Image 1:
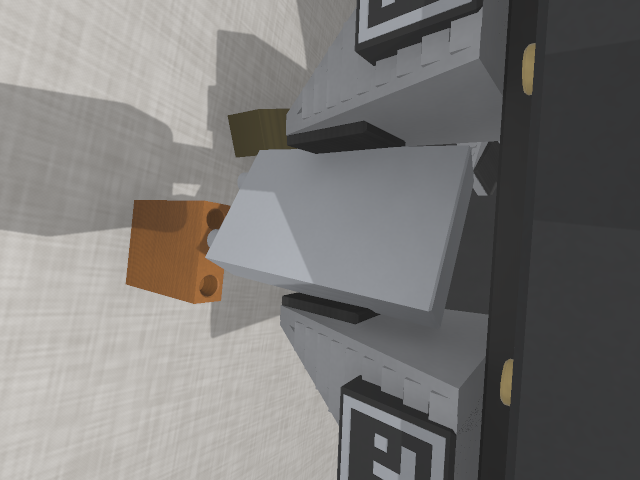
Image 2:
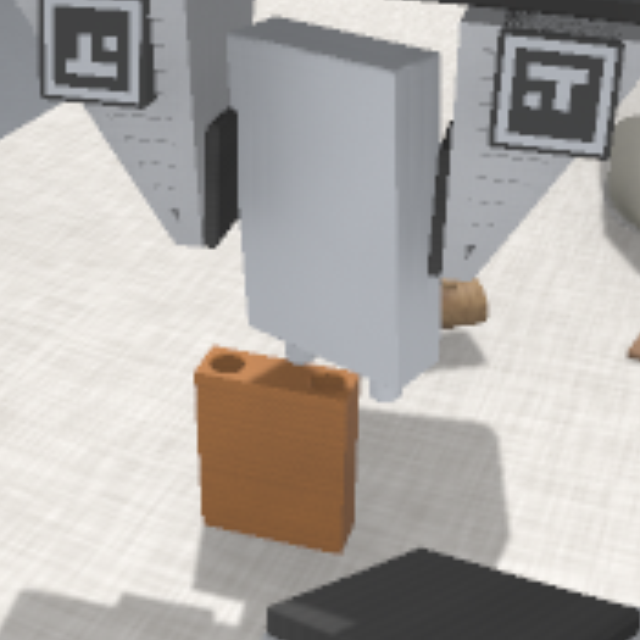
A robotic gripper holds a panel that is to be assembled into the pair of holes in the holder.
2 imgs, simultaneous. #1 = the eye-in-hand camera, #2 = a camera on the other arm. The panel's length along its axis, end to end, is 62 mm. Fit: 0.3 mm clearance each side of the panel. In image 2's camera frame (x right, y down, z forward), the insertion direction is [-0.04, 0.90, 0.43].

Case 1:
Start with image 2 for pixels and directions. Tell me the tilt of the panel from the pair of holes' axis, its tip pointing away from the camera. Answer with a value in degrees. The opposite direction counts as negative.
0

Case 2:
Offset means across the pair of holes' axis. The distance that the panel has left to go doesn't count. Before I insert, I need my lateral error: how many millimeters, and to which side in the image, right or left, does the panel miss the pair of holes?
12 mm, right

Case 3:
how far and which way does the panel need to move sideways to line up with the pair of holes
12 mm left

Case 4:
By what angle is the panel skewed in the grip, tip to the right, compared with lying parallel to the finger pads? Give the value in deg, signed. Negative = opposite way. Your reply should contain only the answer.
4

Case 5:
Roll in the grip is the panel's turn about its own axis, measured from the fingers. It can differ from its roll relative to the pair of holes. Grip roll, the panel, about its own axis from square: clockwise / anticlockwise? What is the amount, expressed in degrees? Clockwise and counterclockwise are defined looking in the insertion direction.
Clockwise, 29°

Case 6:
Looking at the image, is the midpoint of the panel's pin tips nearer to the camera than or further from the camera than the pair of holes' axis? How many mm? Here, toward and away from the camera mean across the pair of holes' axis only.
Nearer, 5 mm

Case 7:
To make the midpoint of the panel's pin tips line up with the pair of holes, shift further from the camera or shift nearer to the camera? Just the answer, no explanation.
Further

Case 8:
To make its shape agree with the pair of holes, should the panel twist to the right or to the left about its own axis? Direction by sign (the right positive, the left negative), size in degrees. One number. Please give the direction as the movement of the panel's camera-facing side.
24

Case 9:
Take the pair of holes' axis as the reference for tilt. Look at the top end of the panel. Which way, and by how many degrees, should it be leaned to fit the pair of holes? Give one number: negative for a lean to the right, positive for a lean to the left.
-4°

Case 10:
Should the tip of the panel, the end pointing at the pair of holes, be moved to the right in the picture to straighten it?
No
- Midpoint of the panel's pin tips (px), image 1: x=229, y=209
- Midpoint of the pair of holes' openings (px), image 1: x=213, y=252
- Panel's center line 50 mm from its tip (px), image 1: x=395, y=229
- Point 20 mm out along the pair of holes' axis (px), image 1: x=264, y=259
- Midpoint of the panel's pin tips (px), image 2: x=342, y=376
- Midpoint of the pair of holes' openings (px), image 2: x=277, y=372
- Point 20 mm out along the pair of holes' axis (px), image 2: x=277, y=277
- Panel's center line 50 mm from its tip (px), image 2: x=332, y=112
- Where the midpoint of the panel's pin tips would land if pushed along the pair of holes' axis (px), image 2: x=342, y=390
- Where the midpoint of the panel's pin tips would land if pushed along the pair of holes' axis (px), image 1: x=221, y=209

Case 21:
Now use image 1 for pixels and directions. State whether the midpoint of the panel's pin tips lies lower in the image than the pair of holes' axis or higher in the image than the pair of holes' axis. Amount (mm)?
Higher, 13 mm

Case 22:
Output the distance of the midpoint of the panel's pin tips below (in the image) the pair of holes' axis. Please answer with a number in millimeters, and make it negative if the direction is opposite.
-13

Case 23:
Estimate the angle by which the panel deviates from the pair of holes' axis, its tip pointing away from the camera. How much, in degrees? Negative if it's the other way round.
-1
